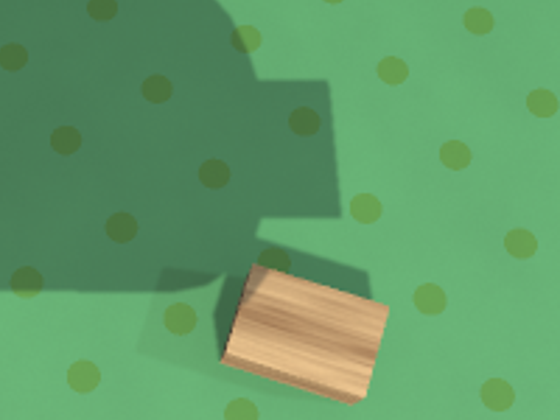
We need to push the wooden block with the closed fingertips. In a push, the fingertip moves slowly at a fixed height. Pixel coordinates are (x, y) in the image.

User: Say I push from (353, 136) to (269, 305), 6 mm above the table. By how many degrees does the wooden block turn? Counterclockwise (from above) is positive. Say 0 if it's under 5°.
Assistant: 33
